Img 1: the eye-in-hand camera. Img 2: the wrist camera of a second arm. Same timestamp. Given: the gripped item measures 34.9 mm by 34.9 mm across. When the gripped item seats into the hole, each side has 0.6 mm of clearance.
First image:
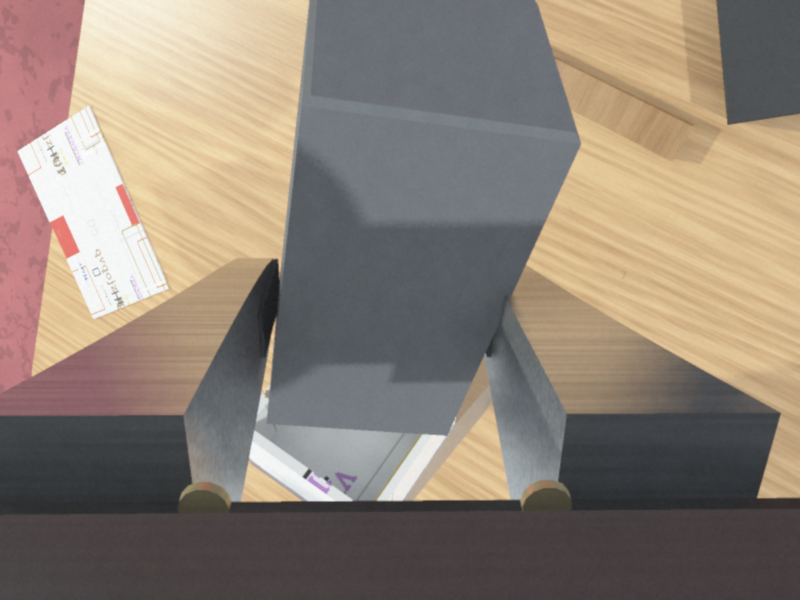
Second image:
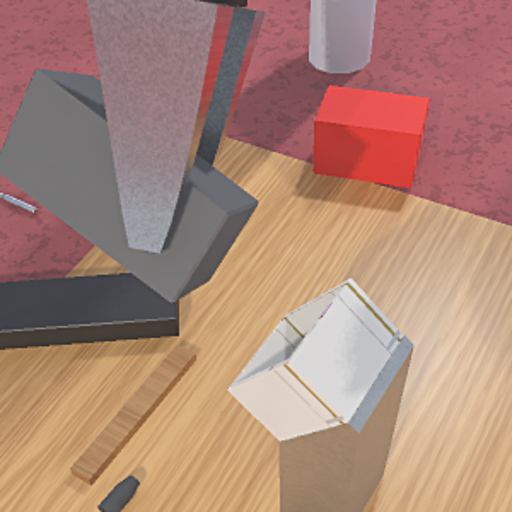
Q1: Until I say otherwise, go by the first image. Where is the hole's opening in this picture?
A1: (350, 408)
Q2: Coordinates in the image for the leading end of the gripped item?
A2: (357, 358)
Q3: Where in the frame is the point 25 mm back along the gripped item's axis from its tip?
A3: (377, 278)
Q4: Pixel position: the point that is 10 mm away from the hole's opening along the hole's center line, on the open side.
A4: (349, 394)
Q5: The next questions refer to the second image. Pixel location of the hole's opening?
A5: (287, 335)
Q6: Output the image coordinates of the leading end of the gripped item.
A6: (218, 251)
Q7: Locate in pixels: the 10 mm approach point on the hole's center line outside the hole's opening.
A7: (267, 315)
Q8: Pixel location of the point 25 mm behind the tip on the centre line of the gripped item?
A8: (158, 206)
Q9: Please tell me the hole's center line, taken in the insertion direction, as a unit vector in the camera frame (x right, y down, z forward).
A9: [0.69, 0.67, 0.26]
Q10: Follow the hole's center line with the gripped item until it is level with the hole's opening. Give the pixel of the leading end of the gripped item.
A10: (292, 328)
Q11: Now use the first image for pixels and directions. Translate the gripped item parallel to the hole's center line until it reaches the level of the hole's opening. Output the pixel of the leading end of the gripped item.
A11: (361, 416)
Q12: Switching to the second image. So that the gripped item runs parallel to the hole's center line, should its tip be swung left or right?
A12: left
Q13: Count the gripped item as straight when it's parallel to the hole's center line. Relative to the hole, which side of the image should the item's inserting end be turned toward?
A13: Left
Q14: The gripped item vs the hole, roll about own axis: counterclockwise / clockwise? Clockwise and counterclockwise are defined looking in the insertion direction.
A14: counterclockwise
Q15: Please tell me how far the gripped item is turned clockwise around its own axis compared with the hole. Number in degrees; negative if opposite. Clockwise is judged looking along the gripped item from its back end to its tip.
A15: -35
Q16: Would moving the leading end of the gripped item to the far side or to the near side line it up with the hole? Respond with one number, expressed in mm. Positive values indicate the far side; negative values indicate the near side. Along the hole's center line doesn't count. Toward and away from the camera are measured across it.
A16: -2
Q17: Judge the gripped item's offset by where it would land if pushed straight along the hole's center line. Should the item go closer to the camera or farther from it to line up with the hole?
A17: Closer
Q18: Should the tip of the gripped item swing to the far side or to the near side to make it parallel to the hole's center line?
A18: far side
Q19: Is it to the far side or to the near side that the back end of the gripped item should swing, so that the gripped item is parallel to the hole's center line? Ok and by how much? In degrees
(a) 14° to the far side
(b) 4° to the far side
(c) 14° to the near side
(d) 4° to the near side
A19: c
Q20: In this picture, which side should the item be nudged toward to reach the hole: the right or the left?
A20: It should be nudged toward the left.
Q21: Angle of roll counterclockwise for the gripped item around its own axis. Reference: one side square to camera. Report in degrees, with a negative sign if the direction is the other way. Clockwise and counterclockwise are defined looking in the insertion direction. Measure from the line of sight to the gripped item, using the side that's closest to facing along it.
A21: -19
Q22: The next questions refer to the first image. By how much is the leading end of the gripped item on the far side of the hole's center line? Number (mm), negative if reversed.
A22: -2
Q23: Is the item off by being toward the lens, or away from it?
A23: Toward the lens, 2 mm.
